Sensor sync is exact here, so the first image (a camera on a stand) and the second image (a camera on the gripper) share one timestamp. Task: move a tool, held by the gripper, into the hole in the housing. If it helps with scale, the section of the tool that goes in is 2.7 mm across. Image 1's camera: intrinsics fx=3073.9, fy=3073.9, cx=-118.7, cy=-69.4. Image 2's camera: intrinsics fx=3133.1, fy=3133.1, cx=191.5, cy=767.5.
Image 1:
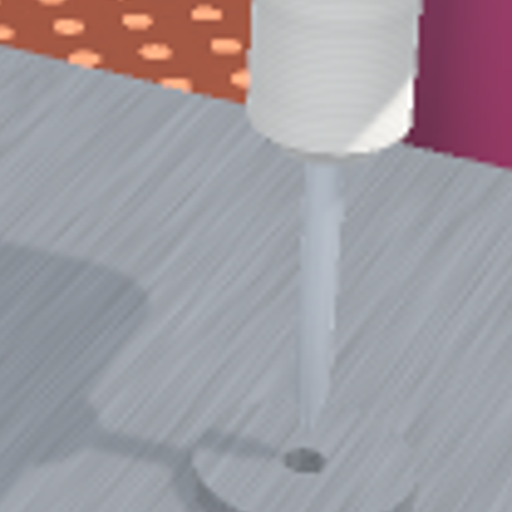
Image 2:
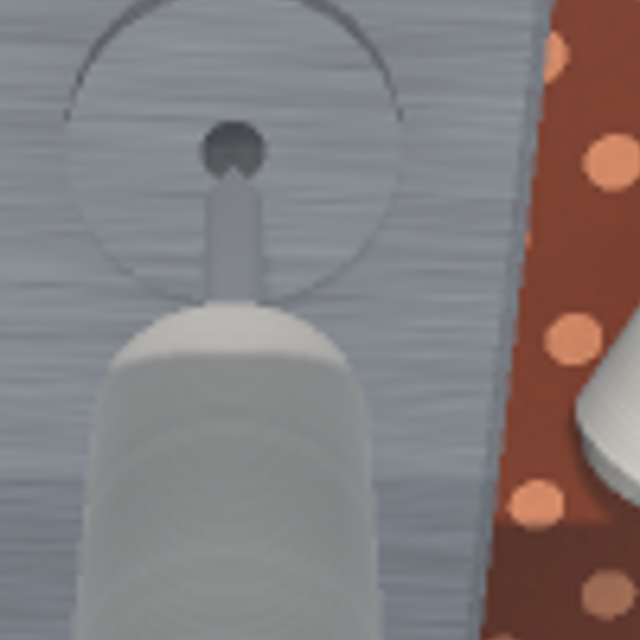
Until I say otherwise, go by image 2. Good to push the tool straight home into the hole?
Yes. It's lined up and straight, so slide it straight in.
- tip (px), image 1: [307, 434]
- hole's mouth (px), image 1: [304, 461]
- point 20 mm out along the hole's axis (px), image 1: [318, 228]
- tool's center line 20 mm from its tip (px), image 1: [323, 198]
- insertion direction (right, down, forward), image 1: [0.01, 0.91, 0.42]
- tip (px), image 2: [233, 169]
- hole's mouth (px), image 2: [233, 151]
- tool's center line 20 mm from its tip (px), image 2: [231, 355]
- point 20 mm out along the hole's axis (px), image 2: [236, 333]
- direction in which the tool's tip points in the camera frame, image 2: [0.02, -0.56, 0.83]
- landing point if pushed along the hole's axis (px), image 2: [233, 149]
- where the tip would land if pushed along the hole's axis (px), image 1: [306, 461]
